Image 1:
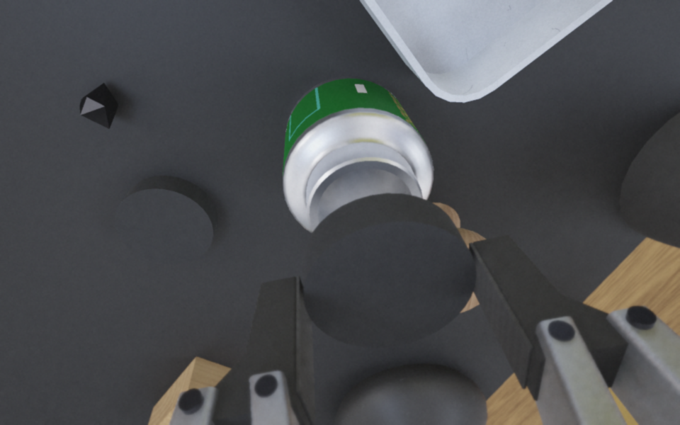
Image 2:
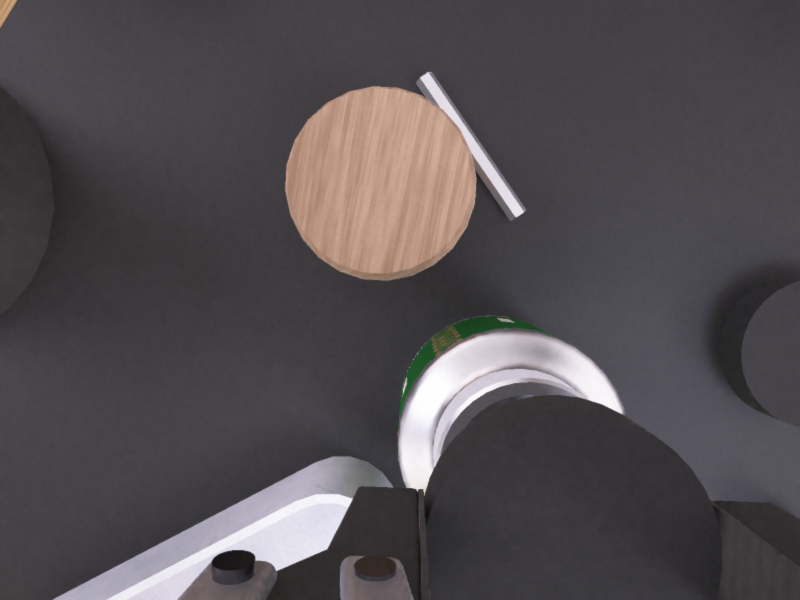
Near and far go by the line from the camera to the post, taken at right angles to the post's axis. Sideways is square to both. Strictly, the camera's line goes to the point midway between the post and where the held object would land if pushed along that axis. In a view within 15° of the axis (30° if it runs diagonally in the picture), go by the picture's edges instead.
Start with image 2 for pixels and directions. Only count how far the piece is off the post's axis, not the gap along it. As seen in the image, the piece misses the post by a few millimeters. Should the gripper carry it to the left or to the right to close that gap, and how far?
To the right, 1 mm
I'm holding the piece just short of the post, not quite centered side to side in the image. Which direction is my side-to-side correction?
Rightward.
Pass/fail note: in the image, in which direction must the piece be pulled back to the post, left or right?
Right
